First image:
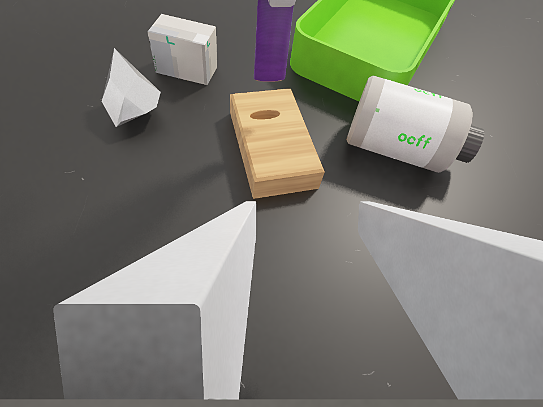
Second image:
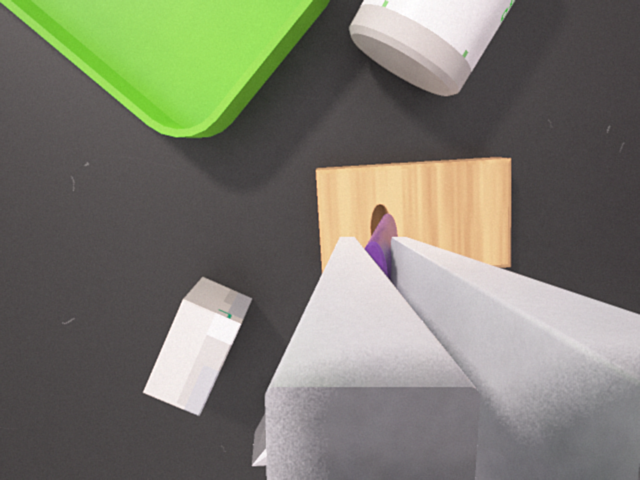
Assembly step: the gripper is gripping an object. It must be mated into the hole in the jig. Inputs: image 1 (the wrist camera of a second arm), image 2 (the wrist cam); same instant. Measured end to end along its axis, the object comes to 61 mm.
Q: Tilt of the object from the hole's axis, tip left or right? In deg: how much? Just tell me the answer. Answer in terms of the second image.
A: right, 10°
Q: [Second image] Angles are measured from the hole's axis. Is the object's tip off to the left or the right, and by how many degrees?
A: The right, 10°
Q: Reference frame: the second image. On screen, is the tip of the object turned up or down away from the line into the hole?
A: down
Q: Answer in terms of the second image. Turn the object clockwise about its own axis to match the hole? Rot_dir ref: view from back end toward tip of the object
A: no
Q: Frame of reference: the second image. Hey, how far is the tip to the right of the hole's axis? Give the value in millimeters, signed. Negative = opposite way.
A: -1
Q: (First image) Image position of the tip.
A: (269, 79)
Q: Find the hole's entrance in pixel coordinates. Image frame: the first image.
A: (265, 114)
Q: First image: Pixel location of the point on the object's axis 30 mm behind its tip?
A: (274, 24)
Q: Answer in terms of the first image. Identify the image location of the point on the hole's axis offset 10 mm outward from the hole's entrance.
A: (266, 102)
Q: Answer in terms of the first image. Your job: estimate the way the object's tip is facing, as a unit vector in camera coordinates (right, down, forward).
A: [-0.09, 0.69, 0.72]
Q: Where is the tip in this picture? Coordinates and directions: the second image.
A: (387, 240)
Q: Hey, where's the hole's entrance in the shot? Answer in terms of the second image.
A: (381, 229)
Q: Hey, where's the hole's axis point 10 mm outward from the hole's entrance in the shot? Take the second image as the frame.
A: (384, 234)
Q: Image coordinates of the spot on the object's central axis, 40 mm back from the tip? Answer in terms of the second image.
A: (378, 264)
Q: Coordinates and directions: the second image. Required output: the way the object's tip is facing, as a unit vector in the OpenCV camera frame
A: [0.18, -0.15, 0.97]
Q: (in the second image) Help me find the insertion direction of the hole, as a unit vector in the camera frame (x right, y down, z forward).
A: [0.00, -0.18, 0.98]
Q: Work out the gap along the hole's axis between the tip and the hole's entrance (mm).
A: 26 mm
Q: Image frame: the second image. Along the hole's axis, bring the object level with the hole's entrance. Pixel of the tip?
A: (379, 228)
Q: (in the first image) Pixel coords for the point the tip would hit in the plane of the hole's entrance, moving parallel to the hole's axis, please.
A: (265, 113)
